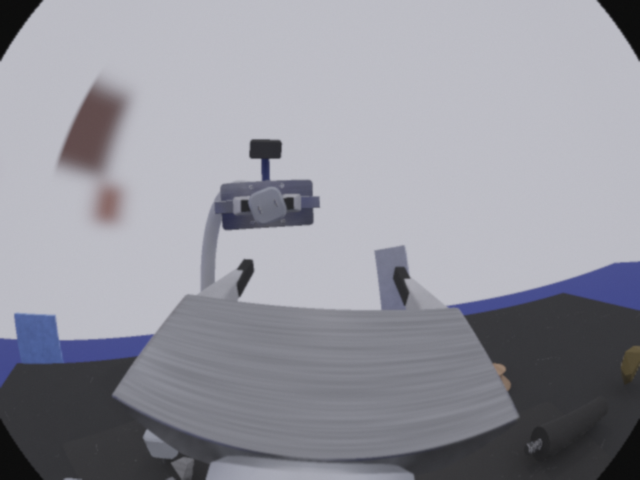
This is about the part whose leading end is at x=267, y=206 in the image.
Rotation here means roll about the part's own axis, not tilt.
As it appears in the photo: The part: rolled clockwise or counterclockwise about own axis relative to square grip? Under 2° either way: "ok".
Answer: Counterclockwise
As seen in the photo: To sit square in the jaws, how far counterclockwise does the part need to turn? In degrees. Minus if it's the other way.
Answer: -19
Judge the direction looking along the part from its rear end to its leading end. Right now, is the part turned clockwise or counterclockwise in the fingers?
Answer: Clockwise
